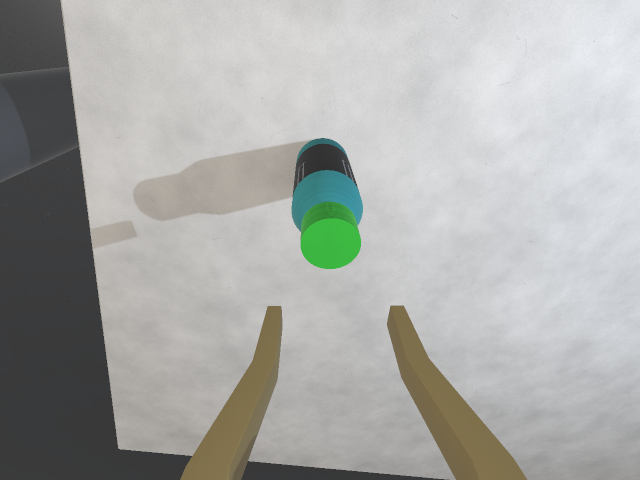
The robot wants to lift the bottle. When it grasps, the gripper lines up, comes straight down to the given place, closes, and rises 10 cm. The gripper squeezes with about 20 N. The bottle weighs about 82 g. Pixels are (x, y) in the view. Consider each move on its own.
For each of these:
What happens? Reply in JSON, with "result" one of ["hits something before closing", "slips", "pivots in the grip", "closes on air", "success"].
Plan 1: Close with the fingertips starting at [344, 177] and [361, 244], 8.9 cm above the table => {"result": "slips"}
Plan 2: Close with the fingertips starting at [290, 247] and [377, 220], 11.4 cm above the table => {"result": "closes on air"}
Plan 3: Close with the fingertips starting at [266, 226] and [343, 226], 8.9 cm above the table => {"result": "hits something before closing"}
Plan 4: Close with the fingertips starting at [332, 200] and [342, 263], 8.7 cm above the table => {"result": "hits something before closing"}
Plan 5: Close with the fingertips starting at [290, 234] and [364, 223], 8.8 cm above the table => {"result": "success"}
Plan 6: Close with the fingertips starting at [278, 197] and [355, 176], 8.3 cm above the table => {"result": "slips"}
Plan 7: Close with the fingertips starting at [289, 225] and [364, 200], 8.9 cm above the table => {"result": "success"}
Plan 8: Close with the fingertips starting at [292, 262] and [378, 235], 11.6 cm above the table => {"result": "closes on air"}
